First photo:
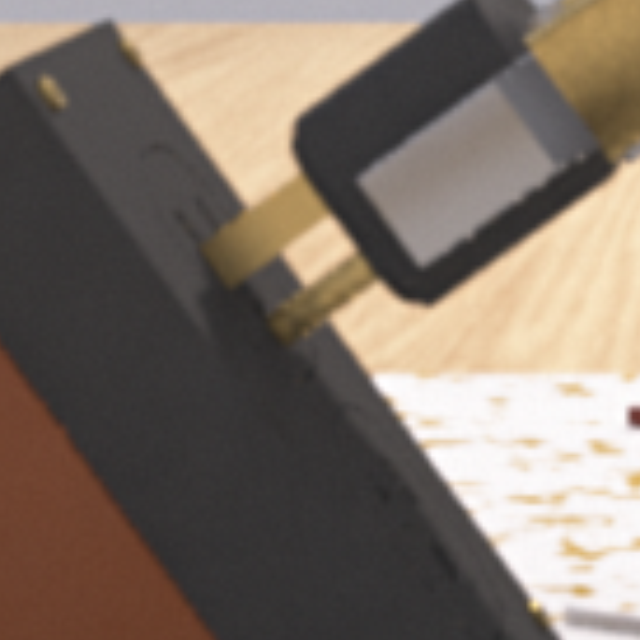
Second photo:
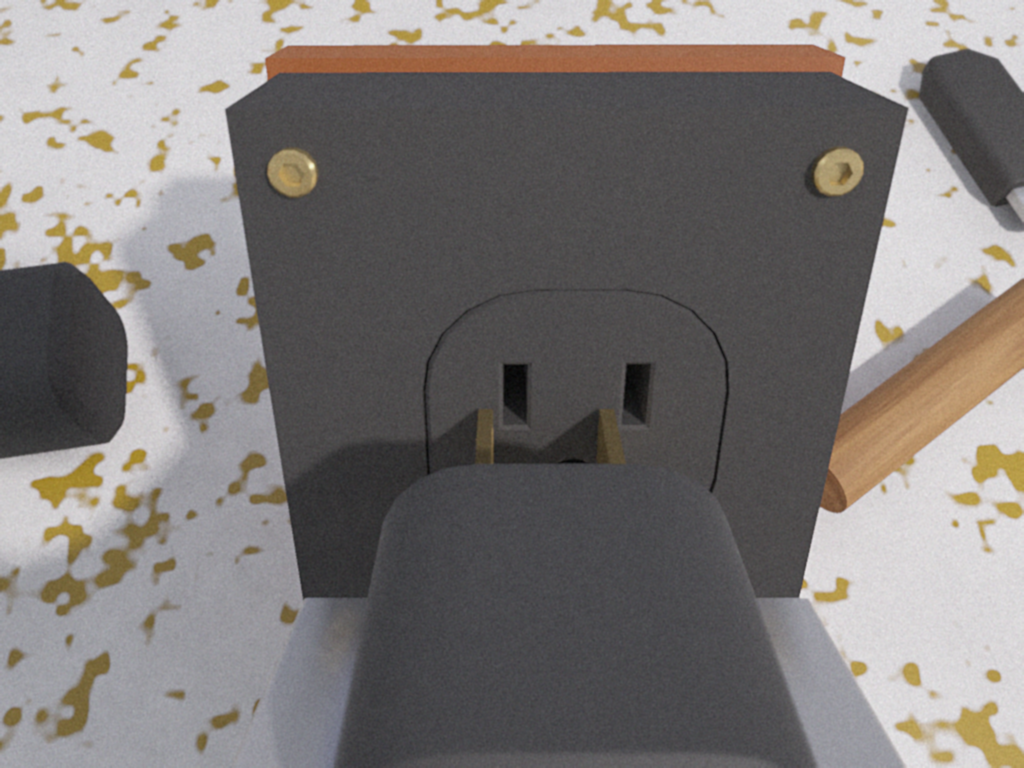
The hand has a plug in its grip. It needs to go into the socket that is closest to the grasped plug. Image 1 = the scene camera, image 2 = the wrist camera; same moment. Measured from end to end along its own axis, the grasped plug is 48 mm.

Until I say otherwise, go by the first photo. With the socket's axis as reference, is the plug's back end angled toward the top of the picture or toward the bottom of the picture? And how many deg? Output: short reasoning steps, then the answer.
Leading end at (246, 294)
10 mm back along its center line: (311, 247)
If it were straight, that would be at (311, 247)
The difference has a component of 0.0 px toward the bottom of the picture
At about 8.18 px/mm, that's 0.0 / 8.18 = 0.0 mm
Its back end leans asin(0.0 / 10) = 0° that way
Final answer: 0°
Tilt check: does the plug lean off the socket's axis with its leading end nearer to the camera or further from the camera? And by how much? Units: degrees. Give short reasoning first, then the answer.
If it were straight, the plug would be seen about 77° from end-on
It's seen about 77° from end-on
Its back end leans 77 - 77 = 0°
Final answer: 0°
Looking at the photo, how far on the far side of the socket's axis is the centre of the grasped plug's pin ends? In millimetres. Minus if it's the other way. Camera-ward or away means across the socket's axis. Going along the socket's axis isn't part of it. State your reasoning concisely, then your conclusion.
The first photo: leading end at (246, 294), socket at (229, 263)
The second photo: leading end at (544, 472), socket at (573, 438)
Let g be the gap along the axis, d the offset away from the first photo's camera, and s the offset downward in the first photo
s ≈ 4.4 mm
In the first photo it looks -0.5 mm out along the axis: 0.97 g + 0.22 d = -0.5
In the second photo it looks -3.7 mm across the axis (right is positive): 0.99 d - 0.17 s = -3.7
Solving: g = 0.2 mm, d = -3.0 mm
Final answer: -3.0
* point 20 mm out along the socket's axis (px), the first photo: (358, 169)
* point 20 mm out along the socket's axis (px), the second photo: (590, 563)
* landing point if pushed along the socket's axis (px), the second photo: (544, 471)
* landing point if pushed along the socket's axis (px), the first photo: (245, 295)
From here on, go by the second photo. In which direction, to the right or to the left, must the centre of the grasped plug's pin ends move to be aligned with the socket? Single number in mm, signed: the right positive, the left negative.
3.6
